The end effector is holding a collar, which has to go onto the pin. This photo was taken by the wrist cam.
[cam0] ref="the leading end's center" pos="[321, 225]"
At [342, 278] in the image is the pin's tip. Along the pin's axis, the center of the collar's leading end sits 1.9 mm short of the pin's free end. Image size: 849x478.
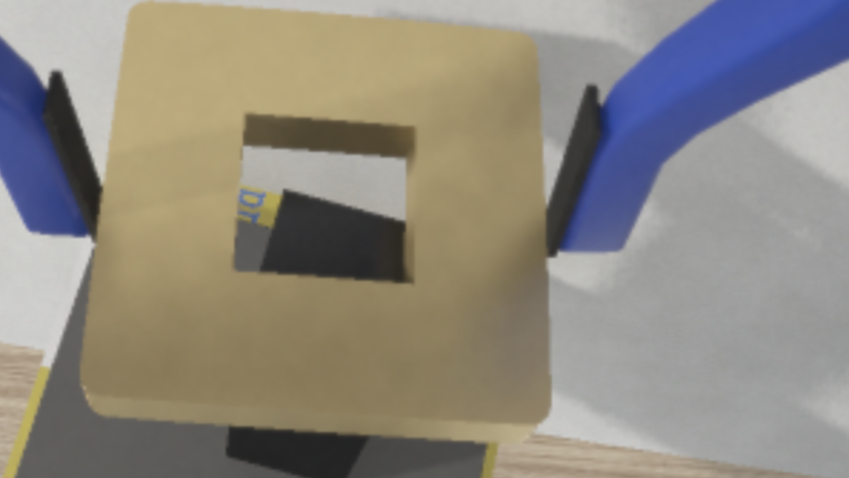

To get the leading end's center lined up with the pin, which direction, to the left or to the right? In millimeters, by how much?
3.4 mm right
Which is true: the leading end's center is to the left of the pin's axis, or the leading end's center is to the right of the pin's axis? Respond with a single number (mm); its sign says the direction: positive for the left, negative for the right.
3.4
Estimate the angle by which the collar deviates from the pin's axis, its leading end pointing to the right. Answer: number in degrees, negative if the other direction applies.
1
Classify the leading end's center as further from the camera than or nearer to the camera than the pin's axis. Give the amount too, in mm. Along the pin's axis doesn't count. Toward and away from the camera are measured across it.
4.1 mm further
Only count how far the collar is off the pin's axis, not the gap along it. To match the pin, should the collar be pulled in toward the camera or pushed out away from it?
Pulled in
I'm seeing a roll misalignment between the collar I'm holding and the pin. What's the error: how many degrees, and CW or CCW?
11° CCW
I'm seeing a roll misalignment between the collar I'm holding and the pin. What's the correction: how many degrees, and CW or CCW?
11° CW
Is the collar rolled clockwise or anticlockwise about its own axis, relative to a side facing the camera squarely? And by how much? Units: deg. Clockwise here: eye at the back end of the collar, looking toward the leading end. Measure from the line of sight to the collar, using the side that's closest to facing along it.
8 degrees anticlockwise
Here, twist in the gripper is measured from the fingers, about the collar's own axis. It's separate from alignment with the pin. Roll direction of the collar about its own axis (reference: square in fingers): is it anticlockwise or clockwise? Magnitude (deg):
0 degrees
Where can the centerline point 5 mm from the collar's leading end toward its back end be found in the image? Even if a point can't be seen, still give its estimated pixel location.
[326, 203]
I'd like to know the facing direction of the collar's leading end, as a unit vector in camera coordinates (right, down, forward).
[-0.05, 0.36, 0.93]
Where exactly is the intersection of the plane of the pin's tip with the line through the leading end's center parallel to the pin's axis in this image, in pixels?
[319, 234]
